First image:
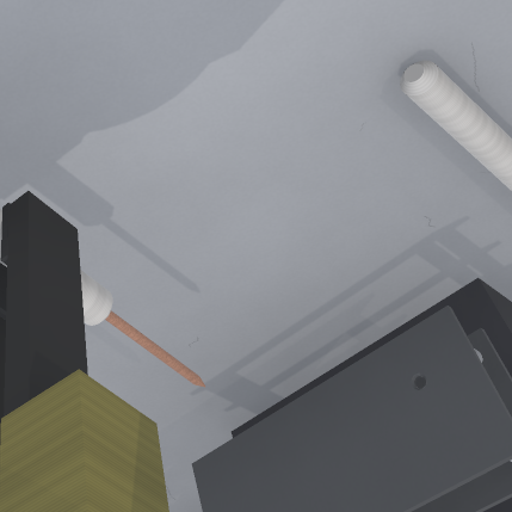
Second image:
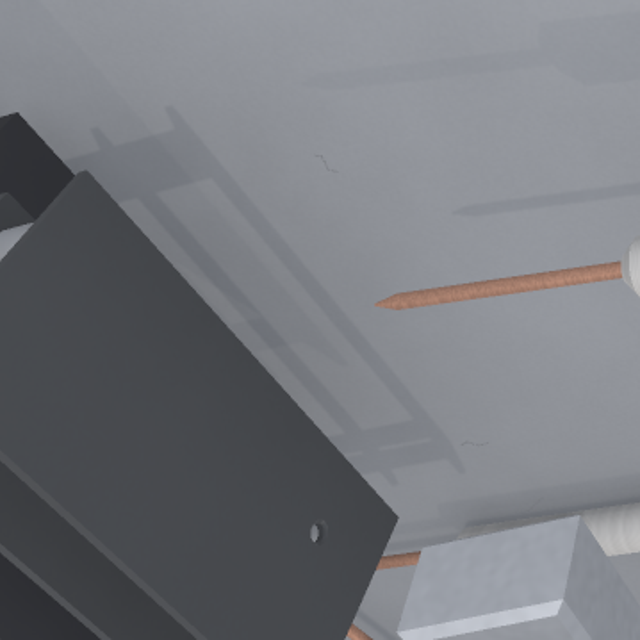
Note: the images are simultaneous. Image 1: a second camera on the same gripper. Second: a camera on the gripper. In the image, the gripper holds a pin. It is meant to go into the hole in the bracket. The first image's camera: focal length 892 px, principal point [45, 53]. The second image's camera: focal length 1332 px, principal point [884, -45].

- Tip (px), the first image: [205, 386]
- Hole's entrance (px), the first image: [418, 381]
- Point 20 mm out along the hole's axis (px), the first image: [367, 350]
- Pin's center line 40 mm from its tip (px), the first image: [95, 306]
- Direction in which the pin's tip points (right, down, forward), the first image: [0.65, 0.59, 0.47]
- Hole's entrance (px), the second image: [319, 532]
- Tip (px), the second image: [375, 304]
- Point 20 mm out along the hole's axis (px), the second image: [428, 513]
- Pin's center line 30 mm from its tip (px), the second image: [575, 276]
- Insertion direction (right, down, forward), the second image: [-0.93, 0.26, 0.27]
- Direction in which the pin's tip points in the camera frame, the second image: [-0.97, 0.17, 0.17]
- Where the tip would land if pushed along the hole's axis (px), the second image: [203, 343]
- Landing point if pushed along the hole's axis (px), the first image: [286, 426]
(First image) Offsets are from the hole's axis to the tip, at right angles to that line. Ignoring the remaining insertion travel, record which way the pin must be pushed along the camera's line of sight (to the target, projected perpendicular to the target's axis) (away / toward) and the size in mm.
Toward, 27.7 mm
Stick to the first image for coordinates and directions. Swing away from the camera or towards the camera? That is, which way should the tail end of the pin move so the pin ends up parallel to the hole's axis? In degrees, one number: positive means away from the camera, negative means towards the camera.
3
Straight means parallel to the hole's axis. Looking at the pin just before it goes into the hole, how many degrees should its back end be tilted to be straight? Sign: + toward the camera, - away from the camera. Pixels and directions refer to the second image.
+7°
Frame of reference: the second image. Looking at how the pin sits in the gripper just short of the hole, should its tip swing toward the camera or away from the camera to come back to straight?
Its tip should swing 7° away from the camera.
